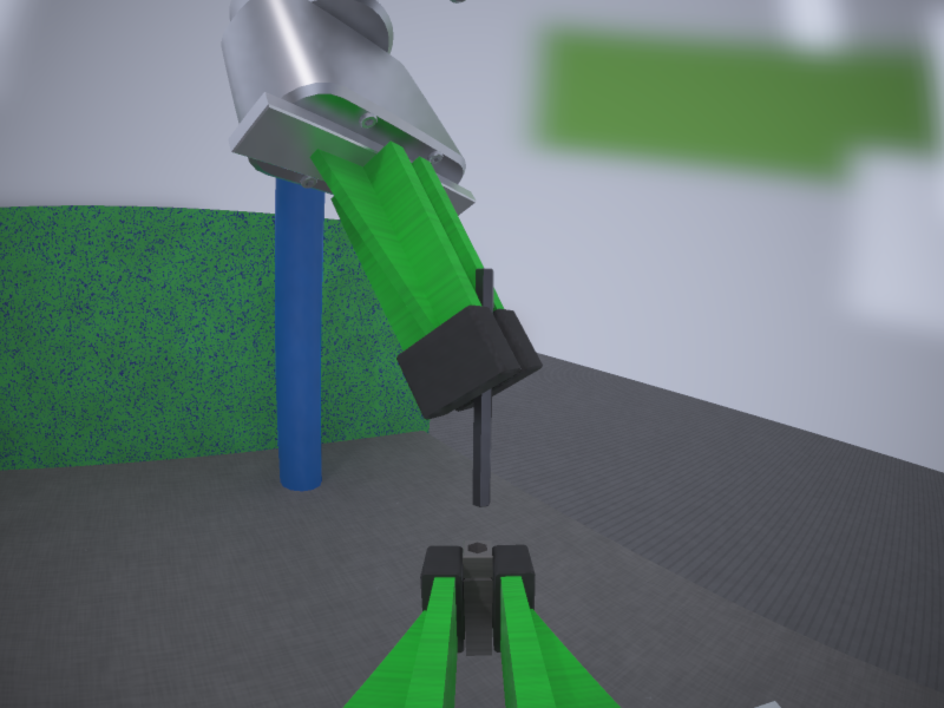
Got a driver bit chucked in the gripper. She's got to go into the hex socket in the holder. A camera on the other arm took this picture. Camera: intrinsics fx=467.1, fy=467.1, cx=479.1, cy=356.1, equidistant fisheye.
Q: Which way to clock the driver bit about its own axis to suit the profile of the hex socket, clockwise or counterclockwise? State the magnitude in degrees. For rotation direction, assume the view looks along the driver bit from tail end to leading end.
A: Unclear from this view: probably between 3.0 deg counterclockwise and 31.0 deg counterclockwise. A closer look or another angle would help.
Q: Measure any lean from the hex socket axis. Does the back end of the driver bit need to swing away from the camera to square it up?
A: No
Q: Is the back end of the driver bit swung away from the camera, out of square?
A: Yes
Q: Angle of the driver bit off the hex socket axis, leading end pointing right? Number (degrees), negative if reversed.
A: -1.5
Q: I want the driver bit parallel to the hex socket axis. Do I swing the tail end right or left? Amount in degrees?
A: 1.5 deg left
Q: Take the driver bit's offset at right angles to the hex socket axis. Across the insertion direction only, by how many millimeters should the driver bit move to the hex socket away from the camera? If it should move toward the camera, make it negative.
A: -4 mm
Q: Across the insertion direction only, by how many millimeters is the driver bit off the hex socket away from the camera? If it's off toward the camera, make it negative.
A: +4 mm
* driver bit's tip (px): (481, 504)
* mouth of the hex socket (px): (477, 547)
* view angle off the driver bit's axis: 69.3 deg
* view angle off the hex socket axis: 57.6 deg
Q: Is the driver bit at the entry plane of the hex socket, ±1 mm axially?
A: no
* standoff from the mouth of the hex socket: 11 mm
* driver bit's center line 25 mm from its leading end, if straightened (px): (480, 415)
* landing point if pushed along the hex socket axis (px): (481, 539)
